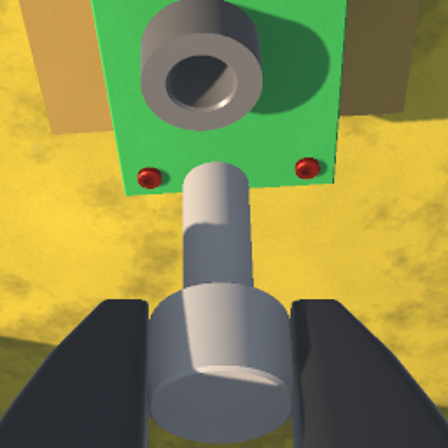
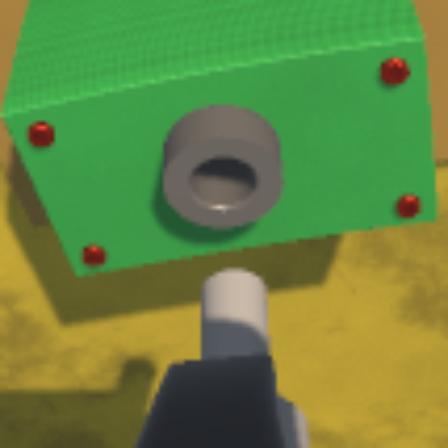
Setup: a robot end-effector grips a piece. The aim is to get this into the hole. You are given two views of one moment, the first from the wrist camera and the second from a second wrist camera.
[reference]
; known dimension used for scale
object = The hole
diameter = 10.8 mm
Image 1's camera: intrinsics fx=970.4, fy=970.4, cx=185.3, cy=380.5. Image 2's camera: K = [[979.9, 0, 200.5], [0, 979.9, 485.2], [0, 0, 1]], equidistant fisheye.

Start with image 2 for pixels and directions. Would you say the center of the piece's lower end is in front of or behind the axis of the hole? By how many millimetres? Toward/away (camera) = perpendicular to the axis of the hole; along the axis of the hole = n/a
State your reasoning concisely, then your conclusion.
Image 2: leading end at [233, 292], hole at [223, 184]
Image 1: leading end at [215, 185], hole at [201, 84]
Let g be the gap along the axis, d the offset away from image 2's camera, and s the offset to the right in image 2
s ≈ 1.0 mm
In image 2 it looks 16.5 mm out along the axis: 0.65 g + 0.76 d = 16.5
In image 1 it looks 1.7 mm across the axis (right is positive): 0.99 d + 0.14 s = 1.7
Solving: g = 23.5 mm, d = 1.6 mm
Answer: 1.6 mm behind
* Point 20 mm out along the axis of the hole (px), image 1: [204, 172]
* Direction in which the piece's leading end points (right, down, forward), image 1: [0.00, -0.84, 0.54]
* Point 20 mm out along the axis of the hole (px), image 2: [226, 268]
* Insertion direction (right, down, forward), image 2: [-0.01, -0.85, 0.53]
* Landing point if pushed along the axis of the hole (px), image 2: [229, 191]
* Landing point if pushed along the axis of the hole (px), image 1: [211, 80]

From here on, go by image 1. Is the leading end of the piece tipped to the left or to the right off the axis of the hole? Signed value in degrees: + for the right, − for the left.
1
